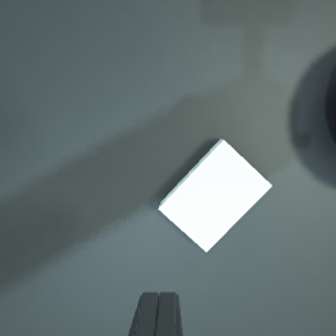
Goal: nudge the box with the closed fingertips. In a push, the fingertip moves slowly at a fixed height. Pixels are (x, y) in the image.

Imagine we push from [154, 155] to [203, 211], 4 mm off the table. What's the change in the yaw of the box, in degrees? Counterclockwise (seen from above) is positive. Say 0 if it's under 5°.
50
